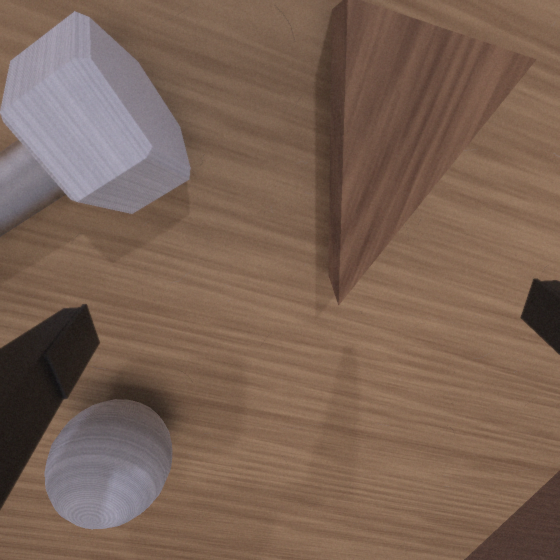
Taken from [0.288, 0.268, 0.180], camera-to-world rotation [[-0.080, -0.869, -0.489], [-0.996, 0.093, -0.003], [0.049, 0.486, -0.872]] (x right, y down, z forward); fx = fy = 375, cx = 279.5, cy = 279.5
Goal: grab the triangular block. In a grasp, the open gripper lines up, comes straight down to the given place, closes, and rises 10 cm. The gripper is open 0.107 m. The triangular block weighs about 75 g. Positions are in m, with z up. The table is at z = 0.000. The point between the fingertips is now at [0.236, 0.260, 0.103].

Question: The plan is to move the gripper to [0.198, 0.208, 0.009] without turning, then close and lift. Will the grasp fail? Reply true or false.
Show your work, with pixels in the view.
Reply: Open fingertips: [290, 264] and [496, 253]
Their height above the table: 0.009 m
Way in: clear.
The fingers overlap it by 0.022 m from their tips.
Width at the pads: 0.010 m
Once gripped, the pads press on it about 15° from head-on.
Weight: about 75 g
Center of mass: [389, 137], 0.063 m horizontally from the middle of where it's gripped
The pads can hold that.
Answer: false

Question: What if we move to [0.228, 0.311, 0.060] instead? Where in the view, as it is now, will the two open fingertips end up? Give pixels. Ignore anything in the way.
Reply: [4, 282] and [305, 265]

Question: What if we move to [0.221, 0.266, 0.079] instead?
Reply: [118, 316] and [451, 297]
